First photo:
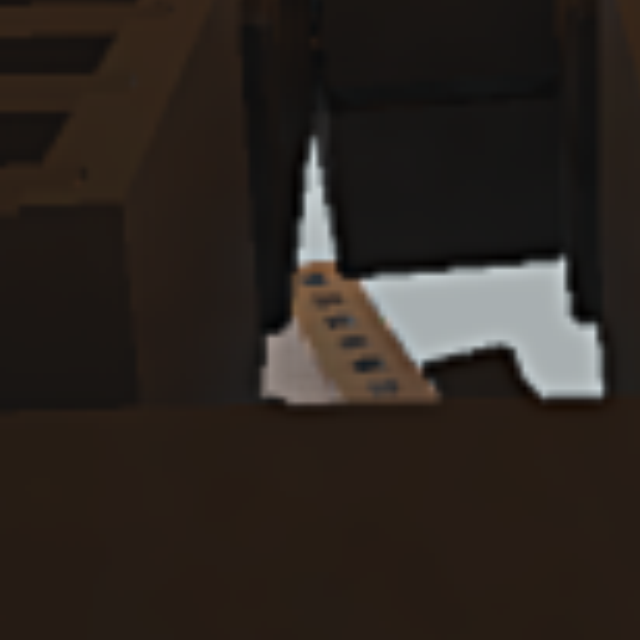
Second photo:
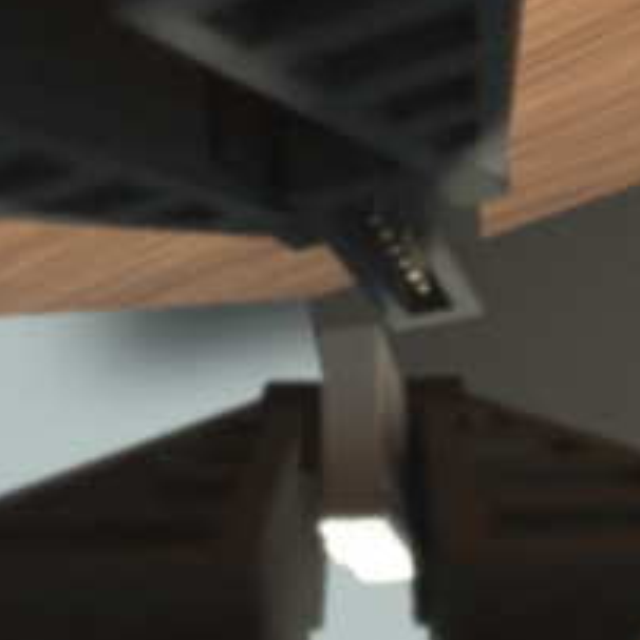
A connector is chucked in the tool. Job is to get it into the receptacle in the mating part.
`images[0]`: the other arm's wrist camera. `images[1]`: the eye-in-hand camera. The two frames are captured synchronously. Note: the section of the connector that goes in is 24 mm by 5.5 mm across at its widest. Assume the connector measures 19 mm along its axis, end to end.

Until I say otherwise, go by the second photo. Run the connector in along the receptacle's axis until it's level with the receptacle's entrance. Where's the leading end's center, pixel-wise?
(368, 282)

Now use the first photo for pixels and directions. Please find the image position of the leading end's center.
(354, 342)

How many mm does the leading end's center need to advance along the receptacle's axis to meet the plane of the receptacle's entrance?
10 mm

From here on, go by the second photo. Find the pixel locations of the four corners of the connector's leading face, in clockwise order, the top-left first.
(321, 327), (379, 323), (412, 407), (363, 410)

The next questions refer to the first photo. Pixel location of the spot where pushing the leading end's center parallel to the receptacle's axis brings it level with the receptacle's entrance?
(344, 169)

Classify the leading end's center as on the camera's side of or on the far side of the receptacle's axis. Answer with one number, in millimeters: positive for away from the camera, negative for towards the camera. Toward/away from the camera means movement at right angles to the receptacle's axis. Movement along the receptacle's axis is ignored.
3

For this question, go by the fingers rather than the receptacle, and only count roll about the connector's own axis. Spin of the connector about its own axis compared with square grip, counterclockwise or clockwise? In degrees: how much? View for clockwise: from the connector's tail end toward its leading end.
counterclockwise, 8.0 degrees

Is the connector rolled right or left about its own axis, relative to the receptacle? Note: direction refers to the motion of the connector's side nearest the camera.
right

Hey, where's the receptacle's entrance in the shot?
(423, 179)

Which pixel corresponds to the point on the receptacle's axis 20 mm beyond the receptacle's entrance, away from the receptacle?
(439, 511)

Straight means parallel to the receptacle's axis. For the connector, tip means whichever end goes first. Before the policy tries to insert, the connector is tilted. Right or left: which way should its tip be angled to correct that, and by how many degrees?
Left, 2.7 degrees

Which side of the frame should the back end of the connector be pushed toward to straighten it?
Right

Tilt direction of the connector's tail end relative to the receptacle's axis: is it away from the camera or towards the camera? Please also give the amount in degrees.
away, 3.3 degrees

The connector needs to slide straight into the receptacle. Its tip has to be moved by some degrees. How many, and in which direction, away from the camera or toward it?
3.3 degrees, away from the camera.

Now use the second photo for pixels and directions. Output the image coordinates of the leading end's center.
(370, 371)

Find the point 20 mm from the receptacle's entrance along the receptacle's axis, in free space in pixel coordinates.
(403, 441)

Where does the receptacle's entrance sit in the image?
(396, 262)

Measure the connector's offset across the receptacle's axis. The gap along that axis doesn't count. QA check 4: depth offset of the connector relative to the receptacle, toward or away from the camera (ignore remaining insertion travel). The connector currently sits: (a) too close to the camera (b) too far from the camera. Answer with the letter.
b

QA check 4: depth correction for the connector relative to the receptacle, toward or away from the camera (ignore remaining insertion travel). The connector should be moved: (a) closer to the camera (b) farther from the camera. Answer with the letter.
a
